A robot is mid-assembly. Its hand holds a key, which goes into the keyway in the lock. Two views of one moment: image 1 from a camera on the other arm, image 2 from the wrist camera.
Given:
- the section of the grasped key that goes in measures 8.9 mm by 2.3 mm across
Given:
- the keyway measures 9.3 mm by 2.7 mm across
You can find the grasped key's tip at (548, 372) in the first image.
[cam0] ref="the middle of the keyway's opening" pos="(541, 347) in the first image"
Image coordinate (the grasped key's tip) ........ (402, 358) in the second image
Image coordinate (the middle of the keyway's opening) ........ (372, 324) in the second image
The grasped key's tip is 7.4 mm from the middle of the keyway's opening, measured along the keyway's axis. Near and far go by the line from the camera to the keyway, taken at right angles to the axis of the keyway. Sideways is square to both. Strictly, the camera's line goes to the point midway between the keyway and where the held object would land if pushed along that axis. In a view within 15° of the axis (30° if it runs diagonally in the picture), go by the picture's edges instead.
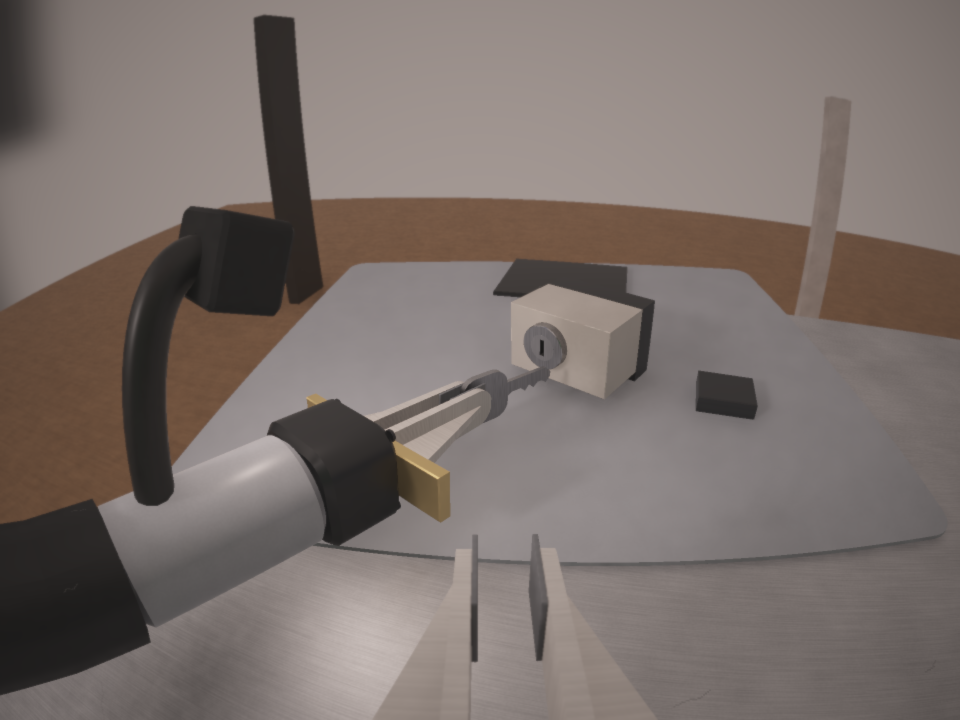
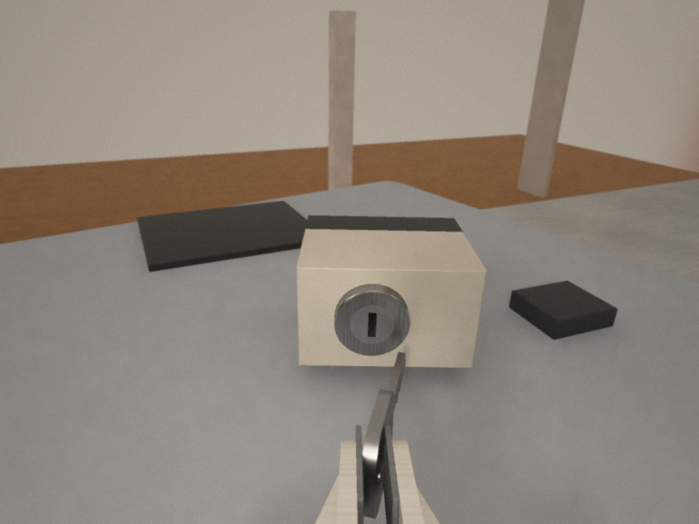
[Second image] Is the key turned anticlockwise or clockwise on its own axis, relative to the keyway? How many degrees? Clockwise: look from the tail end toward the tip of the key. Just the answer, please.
anticlockwise, 1°
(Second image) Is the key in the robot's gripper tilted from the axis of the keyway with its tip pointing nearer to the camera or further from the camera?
further
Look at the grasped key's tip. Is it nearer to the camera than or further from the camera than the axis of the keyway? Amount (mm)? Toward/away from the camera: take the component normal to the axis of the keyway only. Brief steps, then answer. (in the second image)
The second image: tip at (402, 358), keyway at (372, 324)
The first image: tip at (548, 372), keyway at (541, 347)
Let g be the gap along the axis, d the offset away from the second image's camera, and s the offset to the right in the second image
s ≈ 8.4 mm
In the second image it looks 11.7 mm out along the axis: 0.52 g + 0.85 d - 0.04 s = 11.7
In the first image it looks 12.6 mm across the axis (down is positive): 0.84 d + 0.54 s = 12.6
Solving: g = 7.5 mm, d = 9.6 mm
Answer: further, 9.6 mm
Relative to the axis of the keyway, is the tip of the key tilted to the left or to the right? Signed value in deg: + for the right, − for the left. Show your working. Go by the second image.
Tip at (402, 358)
50 mm back along its center line: (371, 479)
If it were straight, that would be at (425, 487)
The difference has a component of 52.7 px to the left
At about 4.32 px/mm, that's 52.7 / 4.32 = 12.2 mm
Its tail end leans asin(12.2 / 50) = 14° that way, so its tip points to the right
Answer: 14
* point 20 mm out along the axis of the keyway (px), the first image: (519, 362)
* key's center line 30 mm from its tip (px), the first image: (502, 390)
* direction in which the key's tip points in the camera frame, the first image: [0.83, -0.29, 0.48]
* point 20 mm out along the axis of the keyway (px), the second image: (375, 360)
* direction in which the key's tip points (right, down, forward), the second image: [0.25, -0.38, 0.89]
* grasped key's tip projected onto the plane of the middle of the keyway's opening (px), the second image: (400, 345)
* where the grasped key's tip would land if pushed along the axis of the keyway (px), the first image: (556, 366)
